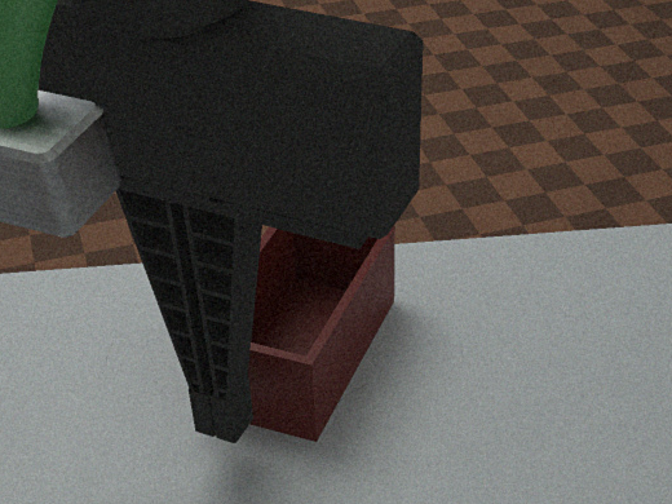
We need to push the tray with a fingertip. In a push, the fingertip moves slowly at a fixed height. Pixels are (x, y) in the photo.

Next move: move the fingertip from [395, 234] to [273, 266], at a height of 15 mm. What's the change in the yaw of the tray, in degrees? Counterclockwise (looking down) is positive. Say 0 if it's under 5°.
21
